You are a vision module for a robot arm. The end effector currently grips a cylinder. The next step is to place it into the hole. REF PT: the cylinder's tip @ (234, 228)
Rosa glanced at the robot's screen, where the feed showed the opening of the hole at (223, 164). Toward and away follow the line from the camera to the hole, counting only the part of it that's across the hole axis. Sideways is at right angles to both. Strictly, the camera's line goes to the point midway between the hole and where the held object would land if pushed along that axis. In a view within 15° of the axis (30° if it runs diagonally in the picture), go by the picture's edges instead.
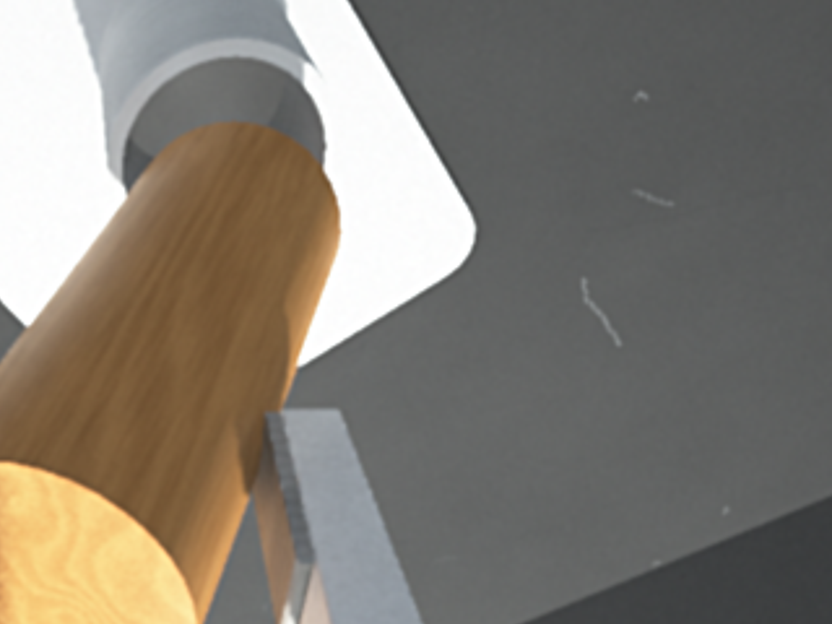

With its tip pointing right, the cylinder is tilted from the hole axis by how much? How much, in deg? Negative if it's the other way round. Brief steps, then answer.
Tip at (234, 228)
50 mm back along its center line: (117, 443)
If it were straight, that would be at (300, 457)
The difference has a component of 170.2 px left
At about 9.95 px/mm, that's 170.2 / 9.95 = 17.1 mm
Its tail end leans asin(17.1 / 50) = 20° that way, so its tip points right
So: 20
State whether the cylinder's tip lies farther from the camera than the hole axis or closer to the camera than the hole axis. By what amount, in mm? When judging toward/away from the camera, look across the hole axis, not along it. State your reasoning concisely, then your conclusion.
Tip at (234, 228), hole at (223, 164)
Gap along the axis ≈ 13.7 mm
Pushed straight in, it lands at (222, 185)
Its miss has a component of 19.8 px farther from the camera
Scale that way ≈ 6.43 px/mm
Offset = 19.8 / 6.43 = 3.1 mm
So: farther, 3.1 mm
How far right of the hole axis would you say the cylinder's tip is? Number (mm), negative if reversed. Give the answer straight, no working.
-1.0
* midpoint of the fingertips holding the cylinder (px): (88, 449)
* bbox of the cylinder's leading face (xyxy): [134, 122, 342, 321]
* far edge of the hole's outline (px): (248, 251)
